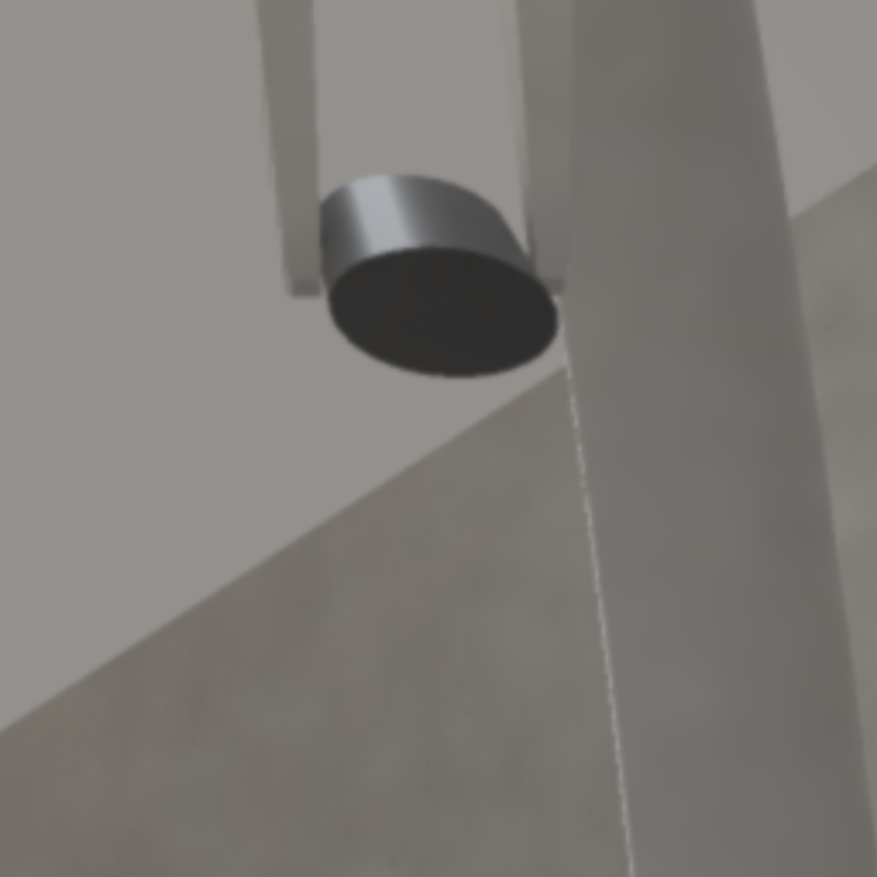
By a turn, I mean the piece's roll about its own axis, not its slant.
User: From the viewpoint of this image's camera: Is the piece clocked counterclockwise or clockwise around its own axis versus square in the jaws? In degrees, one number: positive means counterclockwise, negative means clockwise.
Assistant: -8
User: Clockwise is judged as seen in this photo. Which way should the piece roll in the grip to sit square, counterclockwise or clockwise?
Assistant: Counterclockwise
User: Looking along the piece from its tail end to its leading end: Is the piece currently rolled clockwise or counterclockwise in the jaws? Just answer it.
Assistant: Counterclockwise
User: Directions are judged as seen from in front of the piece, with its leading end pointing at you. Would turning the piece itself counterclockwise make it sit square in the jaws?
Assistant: Yes
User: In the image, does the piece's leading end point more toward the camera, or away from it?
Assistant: Toward
